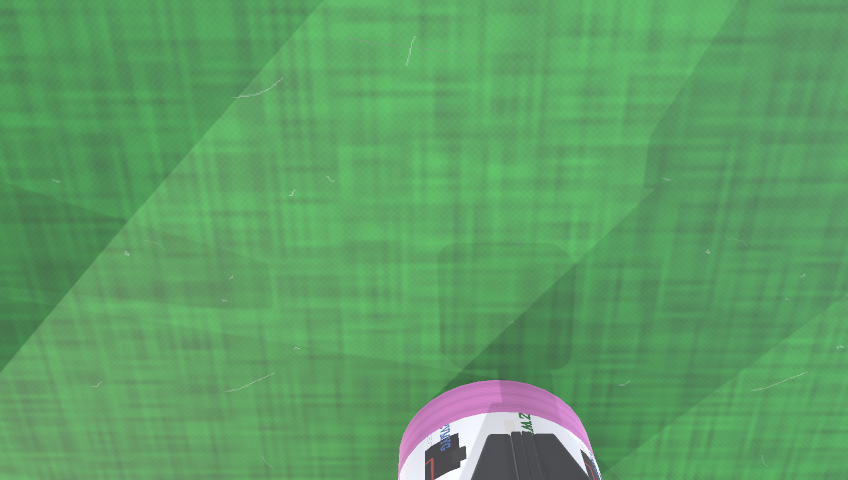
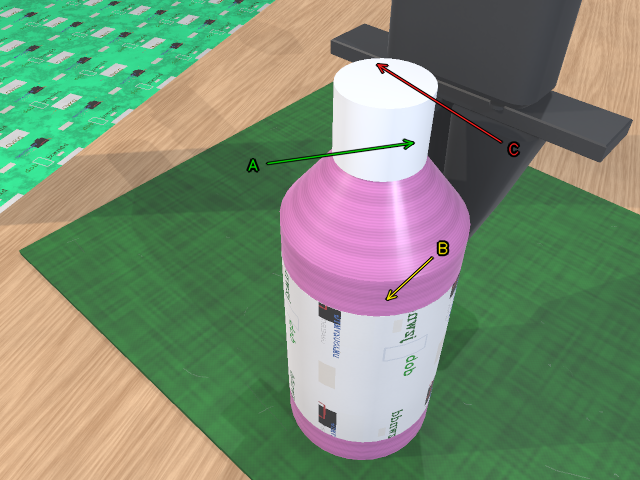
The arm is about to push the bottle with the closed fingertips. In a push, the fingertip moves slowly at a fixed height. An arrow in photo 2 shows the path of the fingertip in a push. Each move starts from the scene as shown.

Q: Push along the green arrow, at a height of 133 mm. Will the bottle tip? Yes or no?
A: Yes

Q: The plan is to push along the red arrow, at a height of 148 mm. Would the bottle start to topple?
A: Yes
